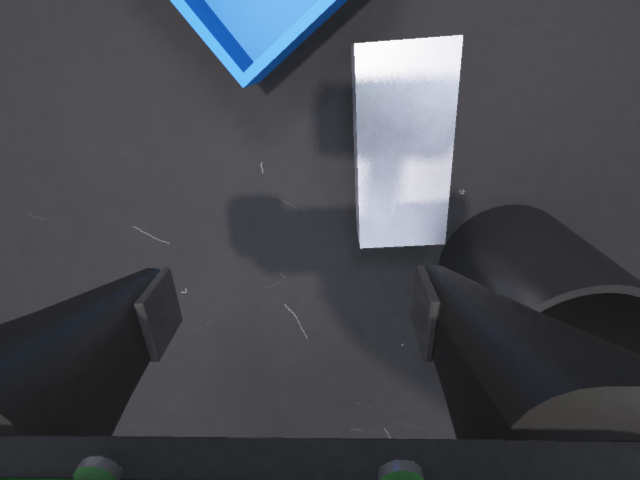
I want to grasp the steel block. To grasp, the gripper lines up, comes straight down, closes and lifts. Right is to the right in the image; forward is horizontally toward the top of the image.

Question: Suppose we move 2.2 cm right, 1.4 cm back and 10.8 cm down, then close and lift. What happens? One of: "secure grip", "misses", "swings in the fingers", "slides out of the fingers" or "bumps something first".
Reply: bumps something first

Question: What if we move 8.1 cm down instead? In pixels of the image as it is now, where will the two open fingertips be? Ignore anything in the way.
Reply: [246, 188] and [376, 186]

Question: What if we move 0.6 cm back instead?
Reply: [181, 313] and [410, 312]

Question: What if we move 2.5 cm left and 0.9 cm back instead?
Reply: [85, 322] and [306, 321]
